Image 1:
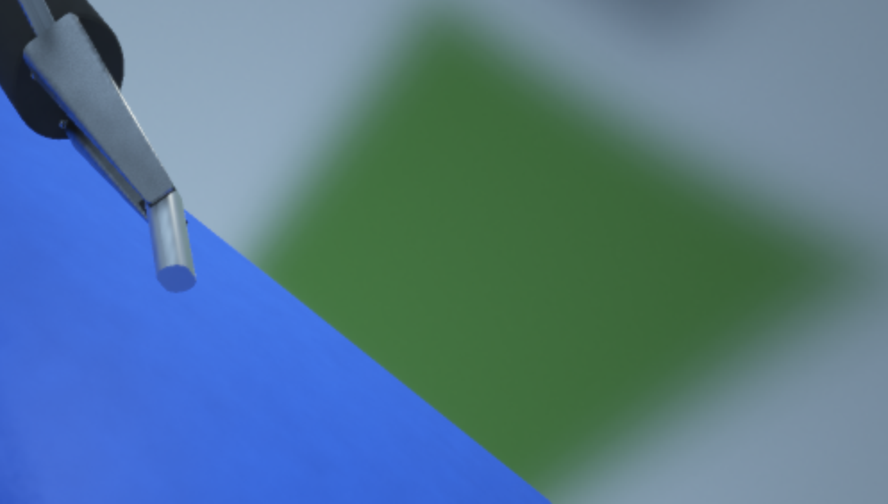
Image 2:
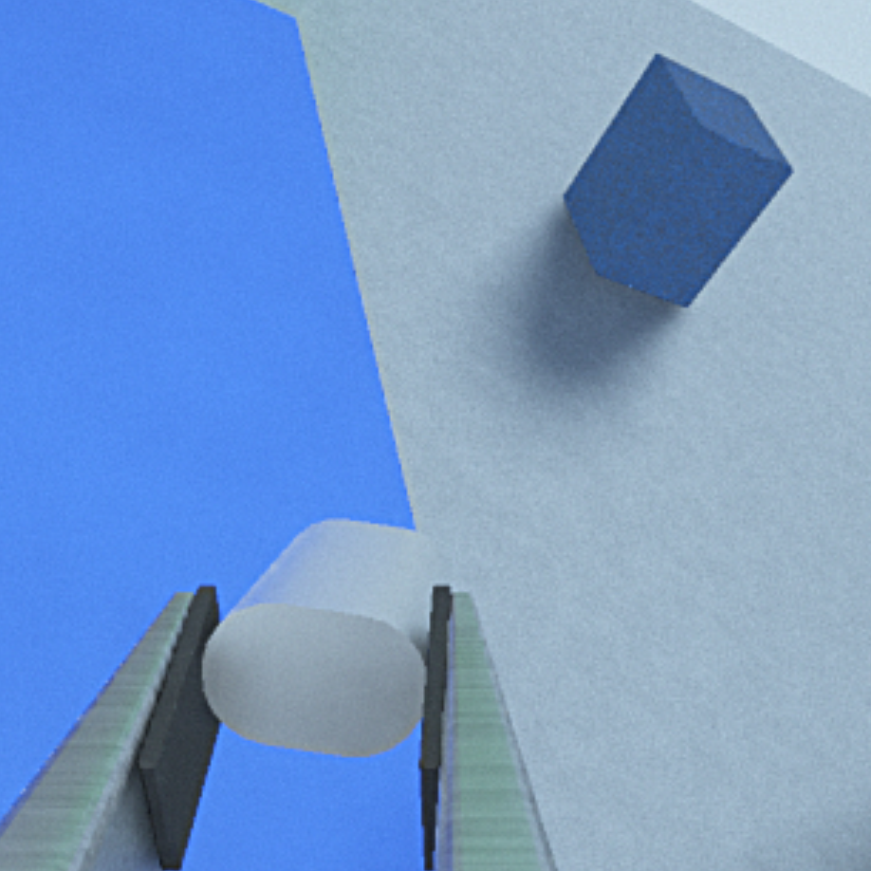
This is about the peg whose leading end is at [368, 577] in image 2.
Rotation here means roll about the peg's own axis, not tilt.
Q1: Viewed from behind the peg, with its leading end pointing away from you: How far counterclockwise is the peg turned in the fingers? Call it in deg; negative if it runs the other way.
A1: -8.6
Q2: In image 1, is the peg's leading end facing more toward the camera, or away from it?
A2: toward
